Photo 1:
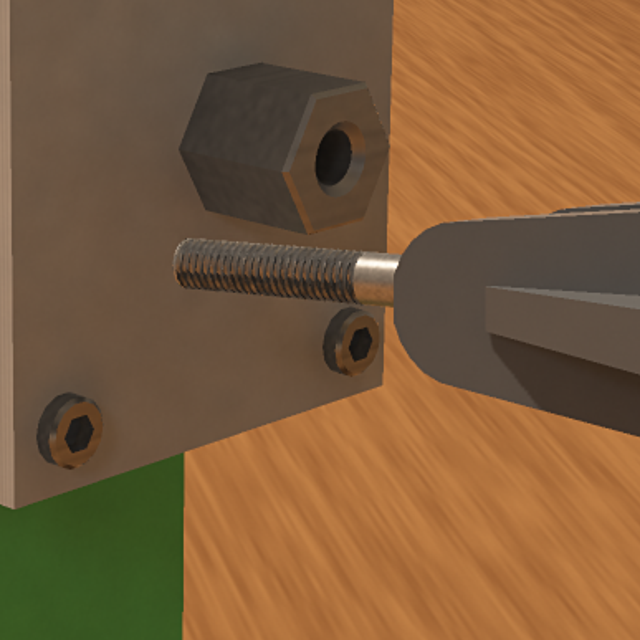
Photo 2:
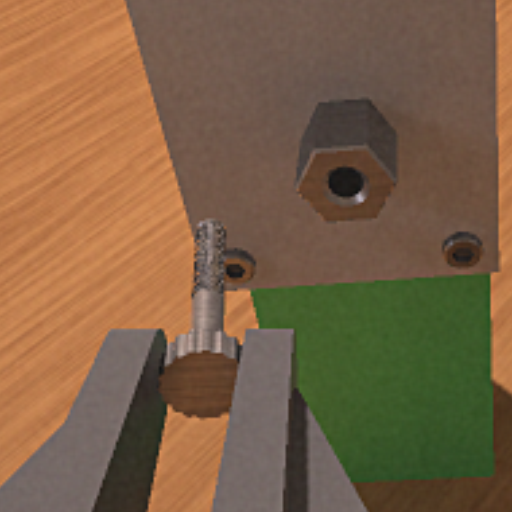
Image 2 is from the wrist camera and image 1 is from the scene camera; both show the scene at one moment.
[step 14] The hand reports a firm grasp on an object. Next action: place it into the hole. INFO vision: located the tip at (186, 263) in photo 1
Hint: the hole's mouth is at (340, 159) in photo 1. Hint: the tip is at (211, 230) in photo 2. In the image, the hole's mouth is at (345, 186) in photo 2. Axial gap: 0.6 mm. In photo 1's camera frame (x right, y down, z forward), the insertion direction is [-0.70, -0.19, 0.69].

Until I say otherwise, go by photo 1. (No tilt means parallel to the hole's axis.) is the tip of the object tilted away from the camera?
no

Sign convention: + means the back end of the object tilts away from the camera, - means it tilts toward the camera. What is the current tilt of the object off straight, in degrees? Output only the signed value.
+6.1

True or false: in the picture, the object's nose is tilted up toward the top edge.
False

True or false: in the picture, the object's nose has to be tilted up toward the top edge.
True

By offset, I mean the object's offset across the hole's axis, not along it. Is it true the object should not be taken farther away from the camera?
No
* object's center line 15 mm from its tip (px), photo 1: (353, 277)
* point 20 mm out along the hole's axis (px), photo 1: (542, 202)
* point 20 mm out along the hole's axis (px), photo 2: (340, 291)
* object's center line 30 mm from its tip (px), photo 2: (204, 379)
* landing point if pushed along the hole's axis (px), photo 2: (211, 227)
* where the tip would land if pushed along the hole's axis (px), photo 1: (180, 261)

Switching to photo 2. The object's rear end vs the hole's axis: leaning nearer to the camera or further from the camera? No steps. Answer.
nearer
